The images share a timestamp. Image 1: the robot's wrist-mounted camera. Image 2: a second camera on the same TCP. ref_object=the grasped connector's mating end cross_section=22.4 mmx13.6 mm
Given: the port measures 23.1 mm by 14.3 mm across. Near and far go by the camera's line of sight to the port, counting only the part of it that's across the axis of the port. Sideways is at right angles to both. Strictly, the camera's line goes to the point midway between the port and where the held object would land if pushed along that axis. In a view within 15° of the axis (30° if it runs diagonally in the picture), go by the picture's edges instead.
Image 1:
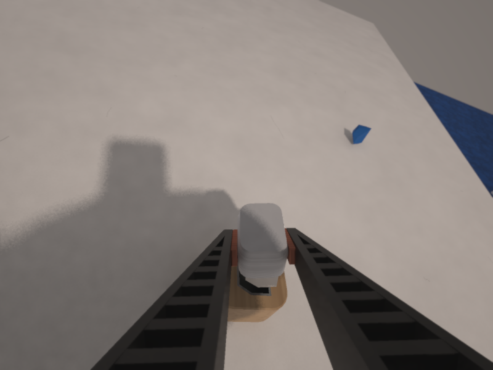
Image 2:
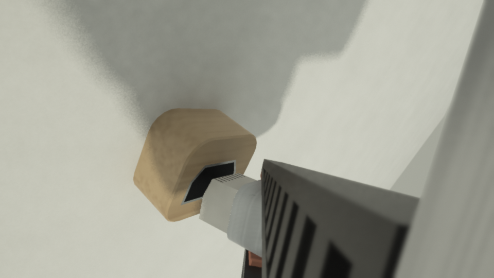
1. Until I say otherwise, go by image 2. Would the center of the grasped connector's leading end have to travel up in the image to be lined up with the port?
Yes

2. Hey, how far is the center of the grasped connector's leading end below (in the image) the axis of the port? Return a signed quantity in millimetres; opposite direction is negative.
+1.3

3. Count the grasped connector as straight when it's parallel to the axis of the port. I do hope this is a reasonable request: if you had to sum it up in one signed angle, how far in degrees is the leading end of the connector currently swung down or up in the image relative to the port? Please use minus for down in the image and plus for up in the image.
-15°

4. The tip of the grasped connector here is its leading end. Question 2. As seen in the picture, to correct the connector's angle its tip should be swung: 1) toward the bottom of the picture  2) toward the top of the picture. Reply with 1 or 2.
2

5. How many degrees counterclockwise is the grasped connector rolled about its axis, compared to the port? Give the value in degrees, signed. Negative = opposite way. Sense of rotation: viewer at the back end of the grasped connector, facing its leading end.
-2

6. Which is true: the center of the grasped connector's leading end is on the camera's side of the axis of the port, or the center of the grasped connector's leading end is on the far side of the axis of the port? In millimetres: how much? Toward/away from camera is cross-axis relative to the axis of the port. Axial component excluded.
Far side, 0.8 mm

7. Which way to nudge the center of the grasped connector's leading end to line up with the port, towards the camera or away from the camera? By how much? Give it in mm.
Towards, 0.8 mm
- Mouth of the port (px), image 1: x=252, y=268
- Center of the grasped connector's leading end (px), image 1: x=259, y=263
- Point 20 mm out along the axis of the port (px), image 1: x=266, y=249
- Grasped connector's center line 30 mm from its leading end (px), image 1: x=261, y=227
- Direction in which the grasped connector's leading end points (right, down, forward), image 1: [0.01, 0.70, 0.71]
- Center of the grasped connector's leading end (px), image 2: x=222, y=193
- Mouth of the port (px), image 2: x=213, y=180
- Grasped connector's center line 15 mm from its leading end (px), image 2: x=256, y=209
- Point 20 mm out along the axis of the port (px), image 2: x=251, y=215
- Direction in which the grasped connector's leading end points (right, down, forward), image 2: [-0.82, -0.26, 0.52]
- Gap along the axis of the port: 5.9 mm
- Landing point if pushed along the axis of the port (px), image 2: x=211, y=183
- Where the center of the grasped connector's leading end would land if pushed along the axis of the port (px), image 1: x=255, y=269
